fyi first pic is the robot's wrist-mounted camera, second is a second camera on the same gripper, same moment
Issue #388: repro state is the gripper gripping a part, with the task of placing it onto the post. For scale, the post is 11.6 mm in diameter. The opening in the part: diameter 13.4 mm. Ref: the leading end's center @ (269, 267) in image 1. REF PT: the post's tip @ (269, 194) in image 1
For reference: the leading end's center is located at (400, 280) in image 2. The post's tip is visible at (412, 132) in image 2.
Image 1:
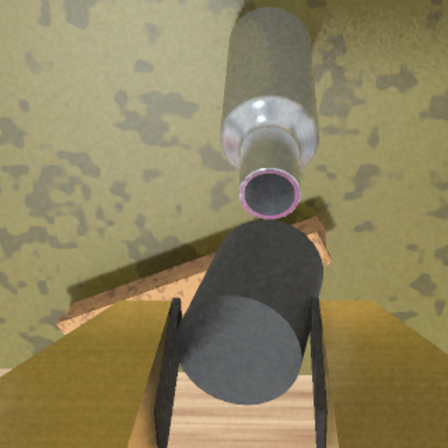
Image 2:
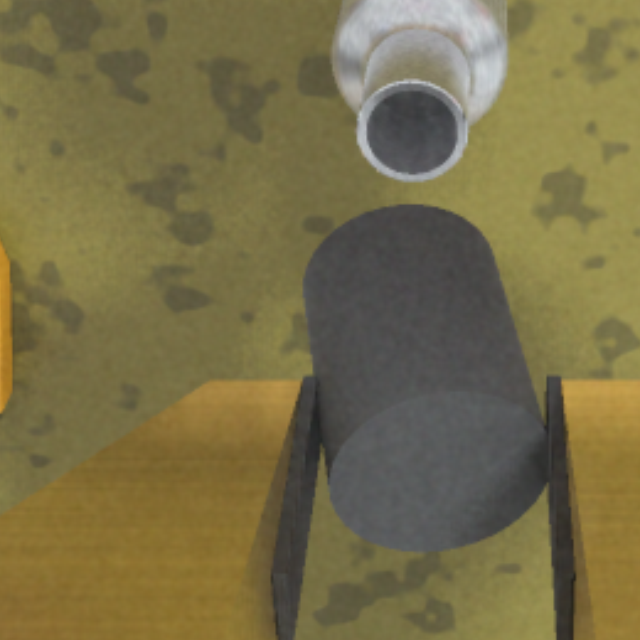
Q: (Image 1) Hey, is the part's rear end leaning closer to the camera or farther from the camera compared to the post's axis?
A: closer
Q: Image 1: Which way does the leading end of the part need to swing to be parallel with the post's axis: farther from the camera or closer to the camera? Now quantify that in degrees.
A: closer, 10 degrees
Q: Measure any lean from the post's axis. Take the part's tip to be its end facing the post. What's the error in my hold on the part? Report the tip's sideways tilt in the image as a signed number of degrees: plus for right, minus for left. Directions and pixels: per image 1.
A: 10°
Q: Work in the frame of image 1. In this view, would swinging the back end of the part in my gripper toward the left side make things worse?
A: Yes
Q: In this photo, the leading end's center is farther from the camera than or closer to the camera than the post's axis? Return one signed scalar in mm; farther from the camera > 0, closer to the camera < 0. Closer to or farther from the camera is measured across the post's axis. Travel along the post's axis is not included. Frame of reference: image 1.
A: -3.1
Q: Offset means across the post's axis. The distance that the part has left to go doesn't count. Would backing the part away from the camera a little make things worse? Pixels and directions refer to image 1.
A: No
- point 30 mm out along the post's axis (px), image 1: (269, 302)
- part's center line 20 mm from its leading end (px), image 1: (243, 337)
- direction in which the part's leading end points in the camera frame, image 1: [0.19, -0.39, 0.90]
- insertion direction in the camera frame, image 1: [0.00, -0.55, 0.84]
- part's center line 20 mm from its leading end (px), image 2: (434, 441)
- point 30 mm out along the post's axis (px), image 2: (396, 277)
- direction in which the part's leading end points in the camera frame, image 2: [-0.17, -0.57, 0.80]
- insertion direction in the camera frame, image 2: [0.01, -0.43, 0.90]
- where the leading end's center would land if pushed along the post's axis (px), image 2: (412, 159)
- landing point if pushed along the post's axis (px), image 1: (269, 180)
